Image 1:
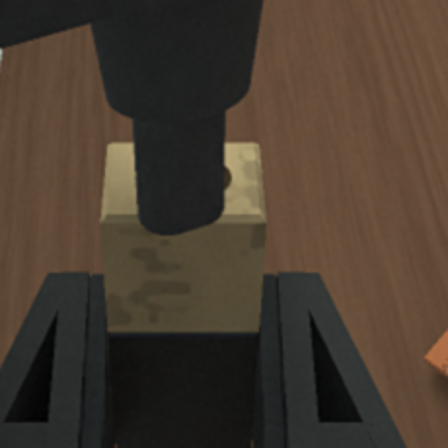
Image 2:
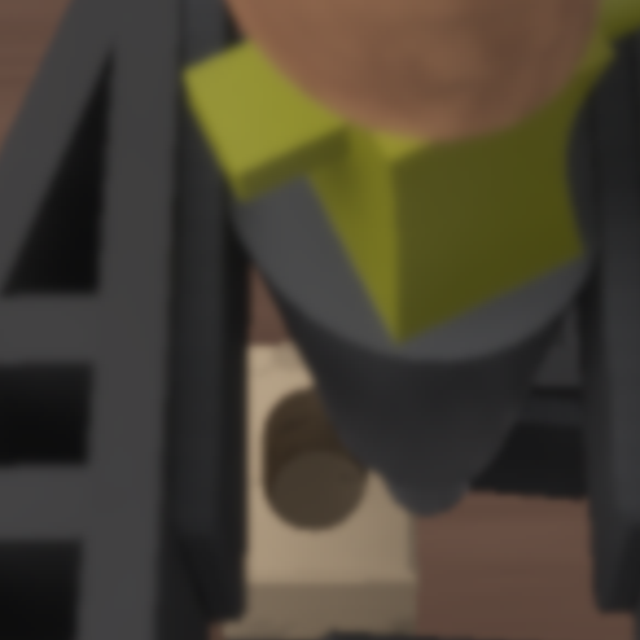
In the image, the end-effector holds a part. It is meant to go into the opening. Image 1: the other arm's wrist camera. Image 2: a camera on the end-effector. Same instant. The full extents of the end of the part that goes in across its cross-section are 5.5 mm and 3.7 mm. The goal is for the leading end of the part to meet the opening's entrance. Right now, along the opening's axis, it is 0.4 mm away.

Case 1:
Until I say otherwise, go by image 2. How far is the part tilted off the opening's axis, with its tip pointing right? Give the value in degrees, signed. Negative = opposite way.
1
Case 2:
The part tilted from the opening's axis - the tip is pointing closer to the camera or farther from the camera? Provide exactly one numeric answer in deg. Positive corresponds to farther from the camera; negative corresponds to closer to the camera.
1
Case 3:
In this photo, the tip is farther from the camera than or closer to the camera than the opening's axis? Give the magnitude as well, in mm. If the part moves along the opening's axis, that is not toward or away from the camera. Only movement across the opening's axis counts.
0 mm
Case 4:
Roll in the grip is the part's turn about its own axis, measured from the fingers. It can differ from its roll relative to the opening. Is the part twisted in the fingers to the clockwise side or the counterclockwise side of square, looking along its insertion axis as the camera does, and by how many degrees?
the counterclockwise side, 26 degrees
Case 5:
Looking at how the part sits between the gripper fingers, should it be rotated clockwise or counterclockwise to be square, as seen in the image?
Clockwise
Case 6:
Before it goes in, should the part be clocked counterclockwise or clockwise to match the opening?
clockwise
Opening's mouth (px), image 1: [183, 177]
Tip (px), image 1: [181, 213]
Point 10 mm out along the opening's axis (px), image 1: [183, 40]
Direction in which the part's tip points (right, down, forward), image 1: [0.02, 0.76, 0.65]
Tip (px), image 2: [417, 455]
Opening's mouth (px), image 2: [314, 457]
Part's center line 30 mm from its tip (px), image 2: [409, 170]
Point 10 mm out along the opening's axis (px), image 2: [307, 377]
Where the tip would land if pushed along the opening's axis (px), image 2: [416, 458]
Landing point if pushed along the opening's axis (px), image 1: [181, 219]
